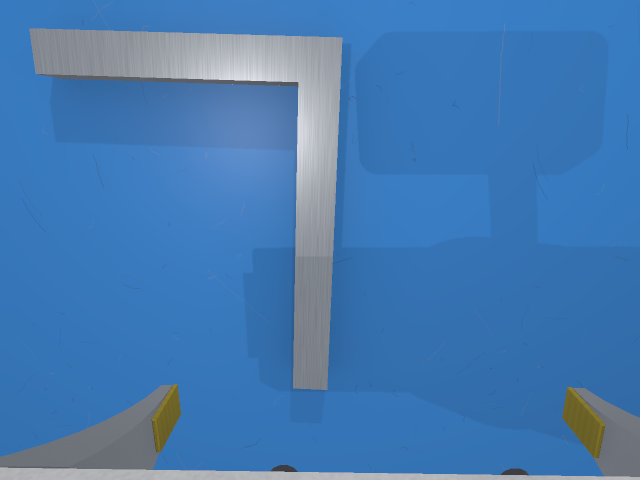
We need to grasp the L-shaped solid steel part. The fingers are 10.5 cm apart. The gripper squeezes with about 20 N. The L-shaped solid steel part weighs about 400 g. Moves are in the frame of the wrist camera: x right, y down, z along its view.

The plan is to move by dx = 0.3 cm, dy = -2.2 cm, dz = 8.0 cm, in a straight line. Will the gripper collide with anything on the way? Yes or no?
Yes
